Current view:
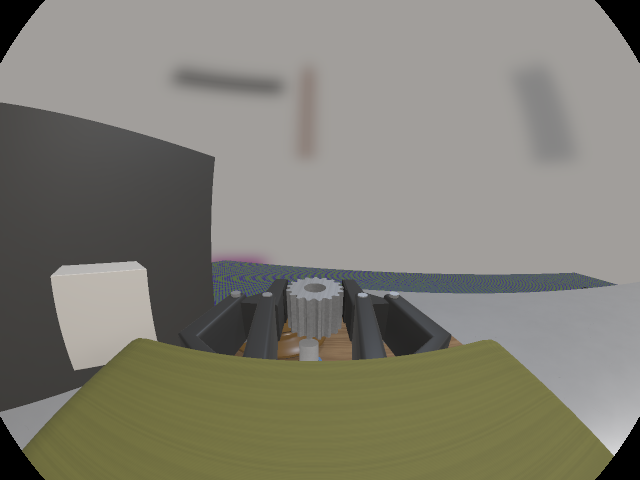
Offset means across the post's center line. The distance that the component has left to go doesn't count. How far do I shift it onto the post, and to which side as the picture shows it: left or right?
3.7 mm to the left
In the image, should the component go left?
Yes
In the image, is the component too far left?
No
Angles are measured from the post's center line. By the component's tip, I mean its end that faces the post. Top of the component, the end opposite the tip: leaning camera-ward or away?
Camera-ward
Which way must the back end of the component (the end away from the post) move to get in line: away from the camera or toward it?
Away from the camera
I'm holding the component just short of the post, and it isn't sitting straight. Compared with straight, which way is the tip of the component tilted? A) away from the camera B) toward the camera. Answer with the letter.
A
